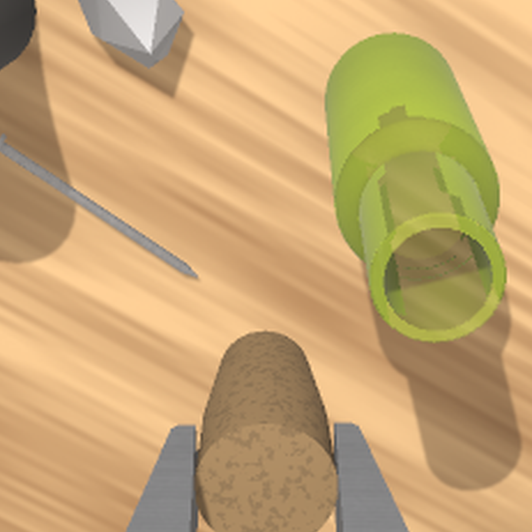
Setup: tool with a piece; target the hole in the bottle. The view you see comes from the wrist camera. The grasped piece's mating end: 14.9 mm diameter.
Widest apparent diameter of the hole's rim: 110 px
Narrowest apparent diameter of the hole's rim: 101 px
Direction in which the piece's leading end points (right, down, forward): [-0.04, -0.47, 0.88]
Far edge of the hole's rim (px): (442, 330)
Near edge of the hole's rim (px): (433, 228)
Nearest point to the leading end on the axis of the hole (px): (458, 356)

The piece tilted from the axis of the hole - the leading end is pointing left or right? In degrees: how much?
1° left

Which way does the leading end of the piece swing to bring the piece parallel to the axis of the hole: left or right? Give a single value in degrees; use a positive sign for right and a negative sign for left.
1
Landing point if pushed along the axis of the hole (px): (266, 294)
